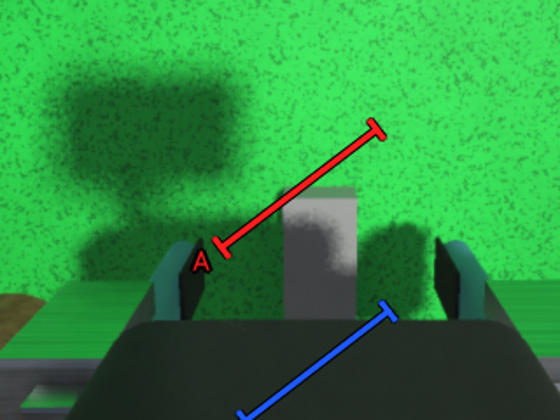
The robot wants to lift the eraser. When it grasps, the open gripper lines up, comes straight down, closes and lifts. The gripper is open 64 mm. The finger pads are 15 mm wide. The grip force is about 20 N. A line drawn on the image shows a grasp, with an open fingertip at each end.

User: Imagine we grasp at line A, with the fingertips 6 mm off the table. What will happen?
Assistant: It slips out as the fingers close.
